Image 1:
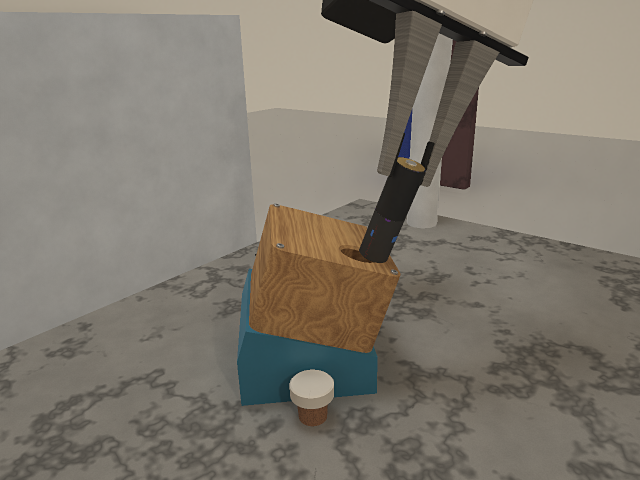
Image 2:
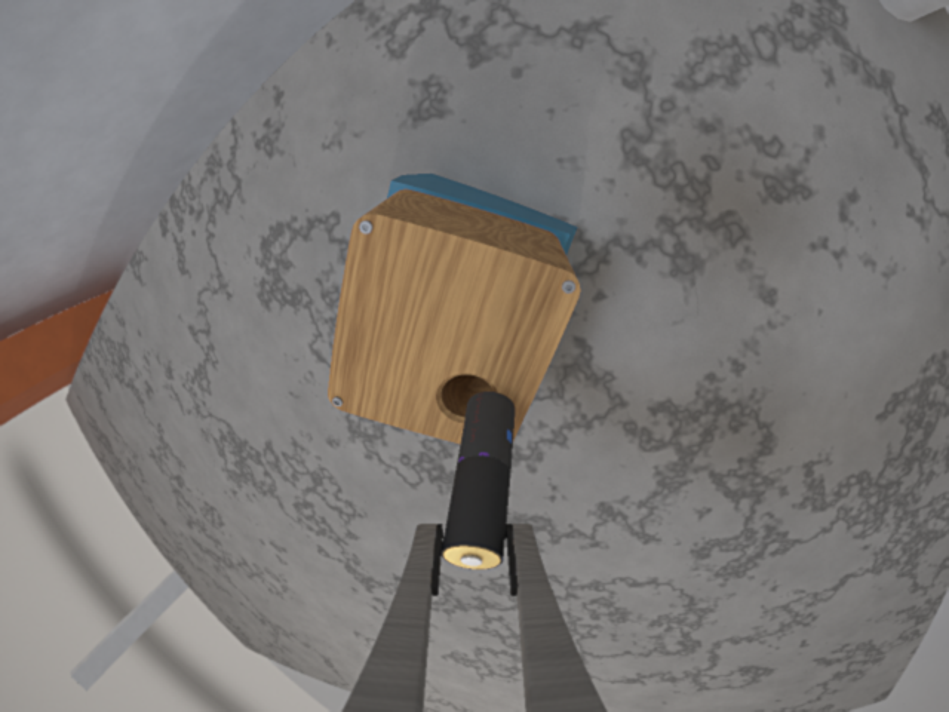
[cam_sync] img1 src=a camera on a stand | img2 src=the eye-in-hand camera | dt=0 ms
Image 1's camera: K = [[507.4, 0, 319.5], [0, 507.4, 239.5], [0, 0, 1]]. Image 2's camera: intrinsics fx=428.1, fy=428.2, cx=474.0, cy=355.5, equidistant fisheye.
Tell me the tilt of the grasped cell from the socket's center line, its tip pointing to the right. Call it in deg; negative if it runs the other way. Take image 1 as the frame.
-2

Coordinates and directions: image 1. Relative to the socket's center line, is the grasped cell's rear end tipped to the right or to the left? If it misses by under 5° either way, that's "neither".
neither

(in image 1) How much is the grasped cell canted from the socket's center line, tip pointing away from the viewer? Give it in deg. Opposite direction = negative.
10

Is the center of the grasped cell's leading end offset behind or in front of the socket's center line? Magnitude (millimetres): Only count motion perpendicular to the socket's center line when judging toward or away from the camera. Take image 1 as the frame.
3.6 mm behind
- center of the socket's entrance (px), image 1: (357, 253)
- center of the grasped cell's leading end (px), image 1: (373, 254)
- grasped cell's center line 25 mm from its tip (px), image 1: (385, 224)
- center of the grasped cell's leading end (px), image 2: (491, 408)
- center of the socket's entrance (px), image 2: (467, 399)
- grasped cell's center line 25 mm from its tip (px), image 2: (485, 453)
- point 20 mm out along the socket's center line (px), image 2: (463, 429)
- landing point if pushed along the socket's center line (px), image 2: (491, 405)
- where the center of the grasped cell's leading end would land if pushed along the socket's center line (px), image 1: (372, 256)
